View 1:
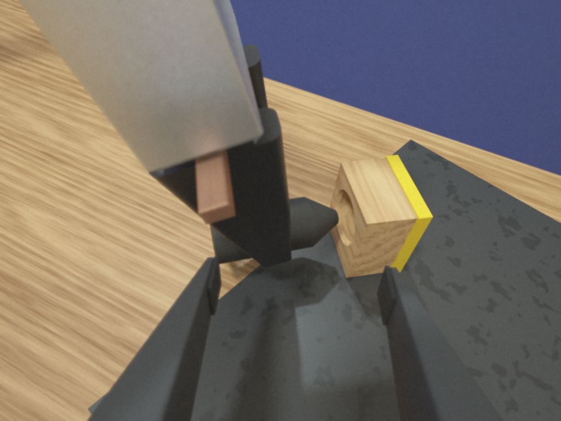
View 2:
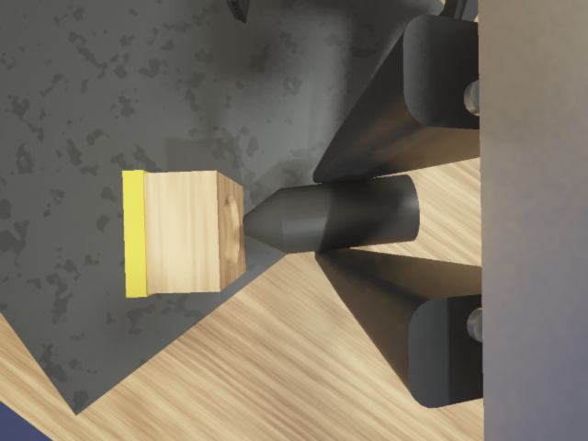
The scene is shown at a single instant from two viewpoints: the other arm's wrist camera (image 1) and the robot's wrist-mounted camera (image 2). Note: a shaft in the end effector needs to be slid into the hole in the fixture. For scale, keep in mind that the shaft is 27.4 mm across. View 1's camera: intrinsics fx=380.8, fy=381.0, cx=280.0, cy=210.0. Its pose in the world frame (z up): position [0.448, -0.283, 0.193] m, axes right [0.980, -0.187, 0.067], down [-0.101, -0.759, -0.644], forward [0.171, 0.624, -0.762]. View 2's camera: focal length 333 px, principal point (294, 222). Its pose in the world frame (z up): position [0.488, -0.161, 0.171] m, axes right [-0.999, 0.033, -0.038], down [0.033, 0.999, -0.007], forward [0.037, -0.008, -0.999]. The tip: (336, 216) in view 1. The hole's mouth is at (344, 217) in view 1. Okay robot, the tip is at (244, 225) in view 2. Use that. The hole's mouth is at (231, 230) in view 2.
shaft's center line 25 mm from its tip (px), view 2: (304, 218)
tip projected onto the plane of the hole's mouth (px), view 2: (229, 225)
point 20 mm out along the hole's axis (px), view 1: (309, 221)
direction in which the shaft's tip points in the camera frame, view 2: [-0.99, 0.11, 0.04]
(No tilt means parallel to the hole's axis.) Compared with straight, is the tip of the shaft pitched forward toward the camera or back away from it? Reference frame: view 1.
The tip is pitched back away from the camera.
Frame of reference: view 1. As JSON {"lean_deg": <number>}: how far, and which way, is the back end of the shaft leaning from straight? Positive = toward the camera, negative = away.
{"lean_deg": 2.6}
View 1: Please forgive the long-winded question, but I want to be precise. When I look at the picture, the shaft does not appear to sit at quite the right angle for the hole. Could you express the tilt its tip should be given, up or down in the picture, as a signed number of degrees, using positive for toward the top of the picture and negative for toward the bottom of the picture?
-3.3°
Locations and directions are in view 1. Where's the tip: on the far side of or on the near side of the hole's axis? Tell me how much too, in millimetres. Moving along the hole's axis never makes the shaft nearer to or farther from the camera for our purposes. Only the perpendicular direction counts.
4.6 mm to the near side
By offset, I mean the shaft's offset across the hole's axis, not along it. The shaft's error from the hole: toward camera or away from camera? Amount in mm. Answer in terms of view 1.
Toward camera, 4.6 mm.
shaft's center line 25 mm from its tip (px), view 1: (292, 224)
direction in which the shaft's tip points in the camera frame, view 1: [0.96, -0.16, 0.22]
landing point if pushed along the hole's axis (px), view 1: (347, 215)
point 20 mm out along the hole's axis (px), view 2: (278, 229)
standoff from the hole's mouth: 6.4 mm
